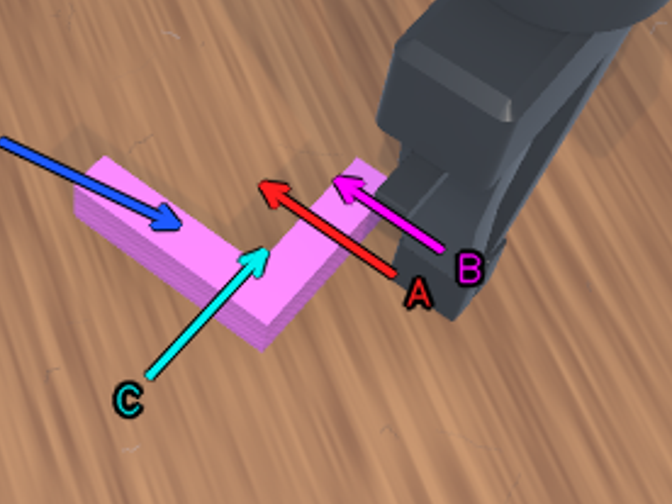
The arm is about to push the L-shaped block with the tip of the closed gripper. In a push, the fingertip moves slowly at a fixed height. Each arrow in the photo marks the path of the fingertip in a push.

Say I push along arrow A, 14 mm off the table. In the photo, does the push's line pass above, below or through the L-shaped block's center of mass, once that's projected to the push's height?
Above it

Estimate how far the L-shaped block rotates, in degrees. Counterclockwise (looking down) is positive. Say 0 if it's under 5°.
30
